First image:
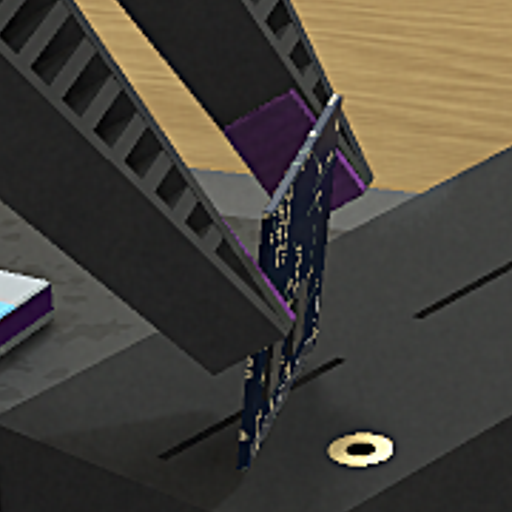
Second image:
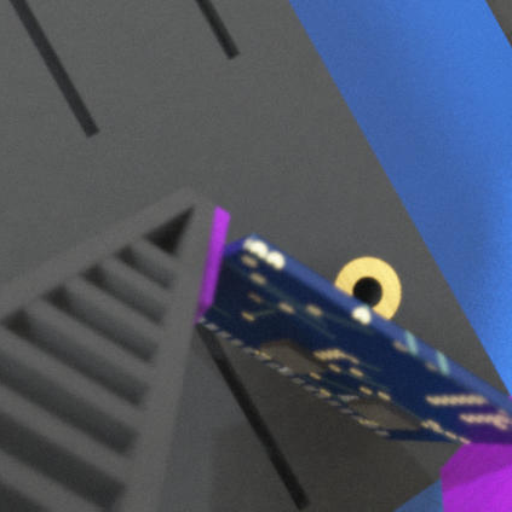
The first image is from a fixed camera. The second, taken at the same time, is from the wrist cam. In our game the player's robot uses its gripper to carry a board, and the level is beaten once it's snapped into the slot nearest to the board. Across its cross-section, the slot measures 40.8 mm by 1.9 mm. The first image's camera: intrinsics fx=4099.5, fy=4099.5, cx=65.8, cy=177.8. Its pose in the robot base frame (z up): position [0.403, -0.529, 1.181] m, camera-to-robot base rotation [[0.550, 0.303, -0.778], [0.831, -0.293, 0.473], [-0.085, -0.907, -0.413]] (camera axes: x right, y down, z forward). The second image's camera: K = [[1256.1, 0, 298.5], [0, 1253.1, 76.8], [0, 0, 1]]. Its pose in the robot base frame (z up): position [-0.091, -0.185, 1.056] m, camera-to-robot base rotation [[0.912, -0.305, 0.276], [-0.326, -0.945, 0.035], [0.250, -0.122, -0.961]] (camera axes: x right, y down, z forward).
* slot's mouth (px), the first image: [253, 407]
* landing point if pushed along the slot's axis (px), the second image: [266, 358]
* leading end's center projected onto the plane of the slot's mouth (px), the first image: [277, 418]

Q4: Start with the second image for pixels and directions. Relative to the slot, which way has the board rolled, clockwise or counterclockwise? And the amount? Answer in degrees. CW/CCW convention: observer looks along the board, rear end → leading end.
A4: 28 degrees counterclockwise

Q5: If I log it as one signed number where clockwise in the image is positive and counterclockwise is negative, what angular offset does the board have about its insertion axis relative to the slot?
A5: -28°

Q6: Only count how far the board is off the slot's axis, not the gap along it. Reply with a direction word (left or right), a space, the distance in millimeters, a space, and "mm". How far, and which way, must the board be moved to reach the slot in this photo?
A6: left 4.8 mm

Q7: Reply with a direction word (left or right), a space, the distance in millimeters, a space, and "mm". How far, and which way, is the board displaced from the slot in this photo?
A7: right 4.8 mm

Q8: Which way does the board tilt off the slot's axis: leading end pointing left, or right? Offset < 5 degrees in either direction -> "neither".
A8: left

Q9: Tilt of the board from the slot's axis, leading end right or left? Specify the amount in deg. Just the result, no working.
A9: 6 degrees left

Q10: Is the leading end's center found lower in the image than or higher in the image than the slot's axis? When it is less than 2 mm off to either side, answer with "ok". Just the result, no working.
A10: higher
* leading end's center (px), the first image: [276, 405]
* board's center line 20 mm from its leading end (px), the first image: [288, 293]

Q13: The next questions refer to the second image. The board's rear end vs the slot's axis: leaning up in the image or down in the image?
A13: up

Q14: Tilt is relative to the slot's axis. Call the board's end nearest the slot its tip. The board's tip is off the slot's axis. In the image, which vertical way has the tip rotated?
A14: Down
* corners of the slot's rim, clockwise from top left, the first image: [156, 456], [337, 357], [346, 360], [165, 460]
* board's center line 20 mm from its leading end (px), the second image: [324, 353]
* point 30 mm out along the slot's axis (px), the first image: [239, 233]
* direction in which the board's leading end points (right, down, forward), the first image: [-0.07, 0.87, 0.48]
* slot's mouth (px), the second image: [232, 378]
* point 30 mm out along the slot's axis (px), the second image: [284, 407]
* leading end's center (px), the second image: [269, 359]
